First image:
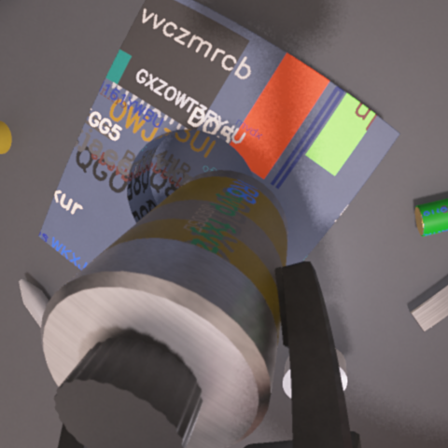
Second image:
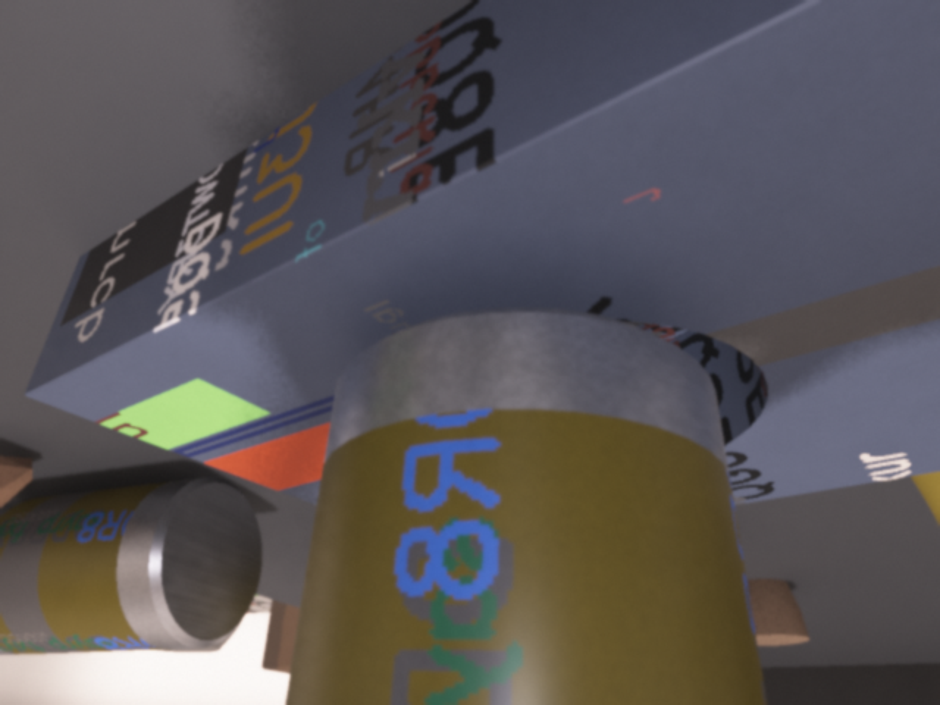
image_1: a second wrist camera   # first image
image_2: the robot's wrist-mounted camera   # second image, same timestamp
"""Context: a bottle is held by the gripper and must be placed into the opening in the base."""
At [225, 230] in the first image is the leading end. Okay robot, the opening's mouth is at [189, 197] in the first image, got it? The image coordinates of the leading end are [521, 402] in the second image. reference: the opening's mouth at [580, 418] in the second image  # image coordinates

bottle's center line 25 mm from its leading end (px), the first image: [211, 257]
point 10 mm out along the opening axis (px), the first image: [181, 205]
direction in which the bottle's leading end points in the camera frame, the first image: [0.30, -0.28, 0.91]
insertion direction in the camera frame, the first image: [0.31, -0.29, 0.90]
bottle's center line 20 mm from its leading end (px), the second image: [520, 551]
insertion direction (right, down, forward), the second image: [0.02, -0.86, 0.52]
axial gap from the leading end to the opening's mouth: 6 mm
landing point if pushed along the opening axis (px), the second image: [520, 366]
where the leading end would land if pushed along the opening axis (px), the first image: [228, 225]
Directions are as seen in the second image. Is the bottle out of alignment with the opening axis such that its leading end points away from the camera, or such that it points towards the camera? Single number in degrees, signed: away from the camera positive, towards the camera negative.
0
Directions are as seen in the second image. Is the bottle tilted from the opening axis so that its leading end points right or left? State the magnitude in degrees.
1° right
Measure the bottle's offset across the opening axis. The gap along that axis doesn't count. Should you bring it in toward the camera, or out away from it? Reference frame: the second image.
Out away from it
